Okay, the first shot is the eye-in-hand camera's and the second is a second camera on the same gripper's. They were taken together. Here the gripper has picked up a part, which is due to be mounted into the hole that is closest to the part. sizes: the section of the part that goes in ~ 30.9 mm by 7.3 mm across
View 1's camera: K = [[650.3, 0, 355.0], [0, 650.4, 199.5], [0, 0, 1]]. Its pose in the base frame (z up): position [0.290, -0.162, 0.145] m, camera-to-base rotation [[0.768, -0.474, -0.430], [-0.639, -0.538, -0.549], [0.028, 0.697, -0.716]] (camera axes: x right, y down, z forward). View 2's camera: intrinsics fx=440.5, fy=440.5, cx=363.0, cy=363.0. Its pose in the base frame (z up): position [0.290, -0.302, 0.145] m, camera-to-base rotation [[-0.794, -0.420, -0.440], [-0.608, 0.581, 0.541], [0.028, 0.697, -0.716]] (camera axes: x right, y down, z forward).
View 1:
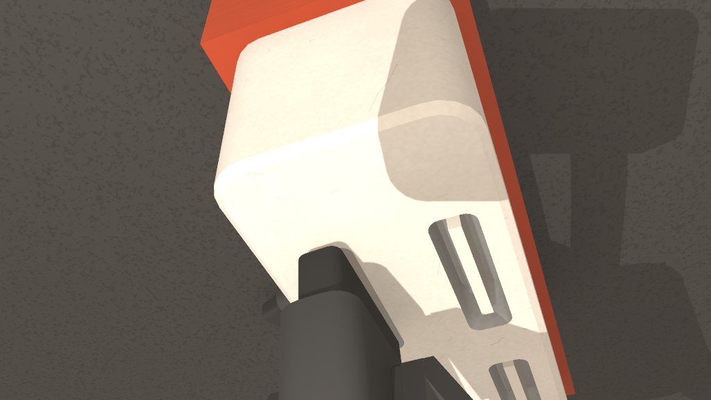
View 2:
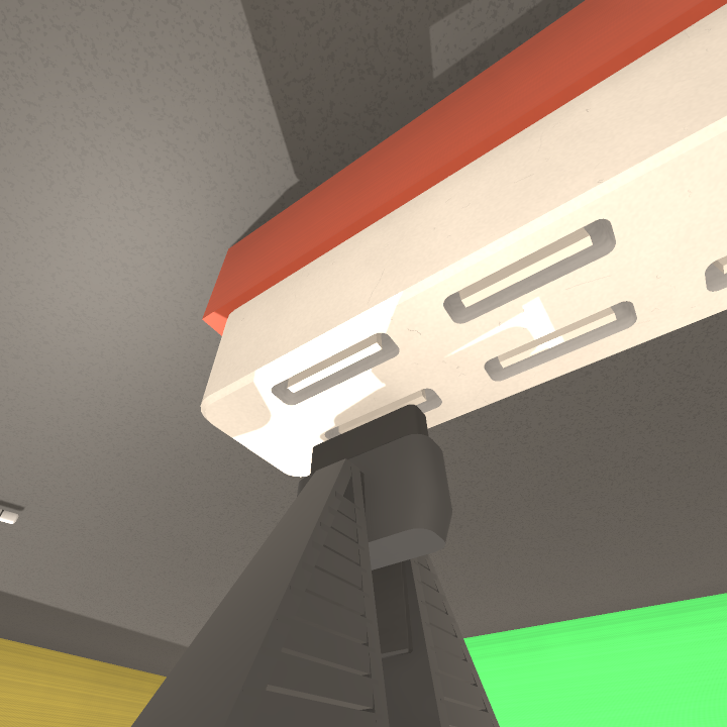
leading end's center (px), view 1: (352, 304)
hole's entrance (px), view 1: (359, 306)
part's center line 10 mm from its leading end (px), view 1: (356, 354)
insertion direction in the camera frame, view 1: [-0.03, -0.70, 0.72]
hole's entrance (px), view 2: (381, 419)
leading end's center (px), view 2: (367, 433)
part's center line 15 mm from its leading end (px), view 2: (367, 485)
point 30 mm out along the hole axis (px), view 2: (389, 535)
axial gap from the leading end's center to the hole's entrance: 2.6 mm
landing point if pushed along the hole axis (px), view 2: (366, 424)
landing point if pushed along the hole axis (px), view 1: (352, 292)
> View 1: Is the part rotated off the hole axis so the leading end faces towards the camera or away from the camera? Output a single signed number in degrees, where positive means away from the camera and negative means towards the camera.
1
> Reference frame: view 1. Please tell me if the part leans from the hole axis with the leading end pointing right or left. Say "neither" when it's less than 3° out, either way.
neither
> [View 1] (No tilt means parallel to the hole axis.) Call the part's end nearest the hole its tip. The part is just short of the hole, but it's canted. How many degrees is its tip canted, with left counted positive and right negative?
+2°
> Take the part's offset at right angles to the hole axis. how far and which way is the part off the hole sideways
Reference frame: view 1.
1.1 mm left
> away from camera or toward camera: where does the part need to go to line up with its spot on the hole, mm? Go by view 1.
away from camera, 4.1 mm
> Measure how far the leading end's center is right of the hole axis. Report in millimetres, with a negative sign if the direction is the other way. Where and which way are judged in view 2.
-3.8
